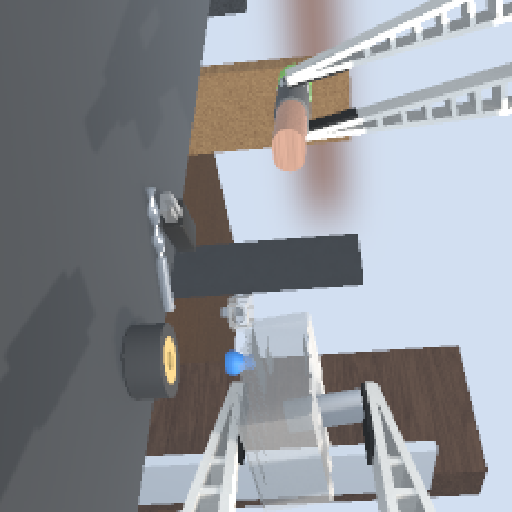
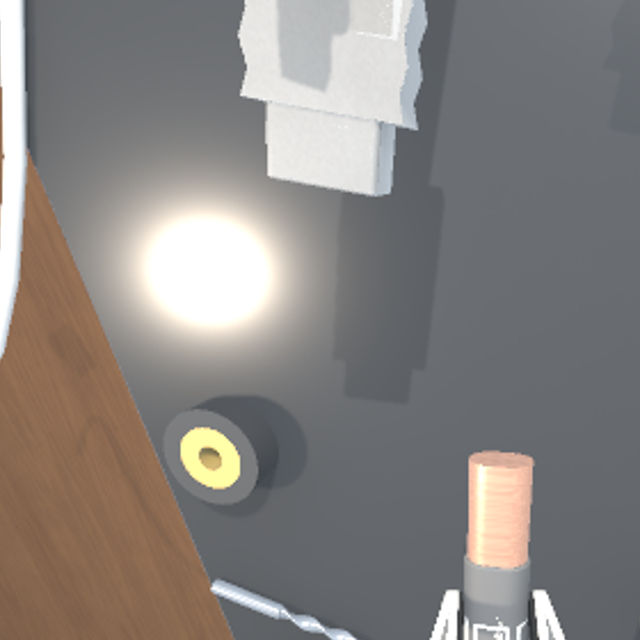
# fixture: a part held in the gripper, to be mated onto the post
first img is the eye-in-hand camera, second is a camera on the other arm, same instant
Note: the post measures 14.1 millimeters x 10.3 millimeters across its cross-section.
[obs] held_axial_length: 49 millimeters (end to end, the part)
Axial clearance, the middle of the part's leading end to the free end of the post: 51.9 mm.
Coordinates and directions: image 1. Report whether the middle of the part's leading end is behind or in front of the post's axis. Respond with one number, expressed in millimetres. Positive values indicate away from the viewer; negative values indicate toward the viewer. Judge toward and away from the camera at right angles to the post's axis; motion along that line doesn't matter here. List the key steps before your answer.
Image 1: leading end at x=287, y=345, post at x=288, y=151
Image 2: leading end at x=332, y=185, post at x=501, y=459
Let g be the gap along the axis, d the offset away from image 1's camera, and s the offset to the right in image 1
s ≈ 4.5 mm
In image 1 it looks 52.8 mm out along the axis: 0.41 g + 0.91 d - 0.02 s = 52.8
In image 2 it looks 51.0 mm out along the axis: 0.95 g + 0.09 d - 0.3 s = 51.0
Solving: g = 51.8 mm, d = 34.8 mm
Final answer: +34.8

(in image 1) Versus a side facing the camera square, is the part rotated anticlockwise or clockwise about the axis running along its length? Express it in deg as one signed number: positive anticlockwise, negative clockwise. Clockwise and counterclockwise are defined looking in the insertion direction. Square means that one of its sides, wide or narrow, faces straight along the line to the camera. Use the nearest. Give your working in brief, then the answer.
Across its leading end, its midline runs from x=259, y=349 to x=315, y=340
Square to the camera, that would run from x=258, y=344 to x=315, y=345
So it's rolled about 12° anticlockwise
Final answer: +12

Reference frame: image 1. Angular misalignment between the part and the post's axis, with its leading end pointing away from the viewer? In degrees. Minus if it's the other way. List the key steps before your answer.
If it were straight, the part would be seen about 42° from end-on
It's seen about 33° from end-on
Its back end leans 42 - 33 = 9° toward the viewer, so its leading end points away from the viewer
Final answer: +9

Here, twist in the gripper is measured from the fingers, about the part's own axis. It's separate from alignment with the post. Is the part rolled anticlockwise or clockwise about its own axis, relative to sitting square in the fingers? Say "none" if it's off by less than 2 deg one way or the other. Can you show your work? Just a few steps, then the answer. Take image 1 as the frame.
Across its leading end, its midline runs from x=259, y=349 to x=315, y=340
Square in the fingers, that would run from x=258, y=345 to x=315, y=345
So it's rolled about 12° anticlockwise
Final answer: anticlockwise

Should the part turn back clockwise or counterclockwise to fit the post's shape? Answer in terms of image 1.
clockwise

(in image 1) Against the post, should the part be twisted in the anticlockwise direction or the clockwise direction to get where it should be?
clockwise

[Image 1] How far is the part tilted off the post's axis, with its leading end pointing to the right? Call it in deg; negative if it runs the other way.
-2

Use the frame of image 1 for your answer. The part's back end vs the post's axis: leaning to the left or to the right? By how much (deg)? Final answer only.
2 deg right
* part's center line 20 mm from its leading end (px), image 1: x=286, y=387
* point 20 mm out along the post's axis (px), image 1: x=285, y=180
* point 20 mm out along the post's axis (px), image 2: x=504, y=366
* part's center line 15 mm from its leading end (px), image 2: x=335, y=91
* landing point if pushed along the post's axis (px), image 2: x=350, y=446
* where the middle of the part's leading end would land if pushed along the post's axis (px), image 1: x=294, y=246

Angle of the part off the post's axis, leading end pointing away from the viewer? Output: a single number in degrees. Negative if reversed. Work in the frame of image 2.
+5

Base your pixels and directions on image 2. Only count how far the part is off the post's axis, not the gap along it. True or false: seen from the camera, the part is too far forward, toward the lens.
False

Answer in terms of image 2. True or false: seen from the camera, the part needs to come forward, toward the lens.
True
